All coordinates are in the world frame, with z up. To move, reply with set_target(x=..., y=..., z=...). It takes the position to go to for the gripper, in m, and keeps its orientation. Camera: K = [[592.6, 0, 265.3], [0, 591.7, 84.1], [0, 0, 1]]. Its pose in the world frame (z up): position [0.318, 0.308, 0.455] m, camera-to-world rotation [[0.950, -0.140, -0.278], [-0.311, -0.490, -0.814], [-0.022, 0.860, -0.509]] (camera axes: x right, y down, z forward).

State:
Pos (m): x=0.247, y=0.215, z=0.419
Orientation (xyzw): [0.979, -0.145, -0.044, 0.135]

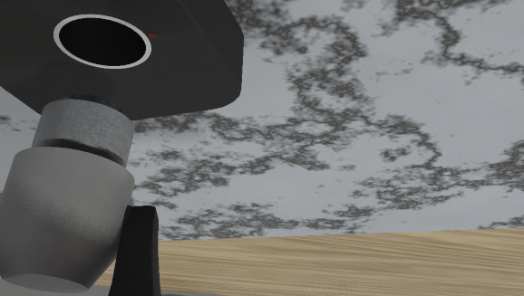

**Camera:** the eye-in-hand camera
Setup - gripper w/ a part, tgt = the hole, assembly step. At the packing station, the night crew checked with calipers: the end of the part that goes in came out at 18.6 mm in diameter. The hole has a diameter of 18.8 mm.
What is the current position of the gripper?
x=0.247, y=0.215, z=0.419
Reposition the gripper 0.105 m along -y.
set_target(x=0.247, y=0.110, z=0.419)
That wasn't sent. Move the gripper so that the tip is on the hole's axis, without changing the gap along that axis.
set_target(x=0.247, y=0.216, z=0.419)
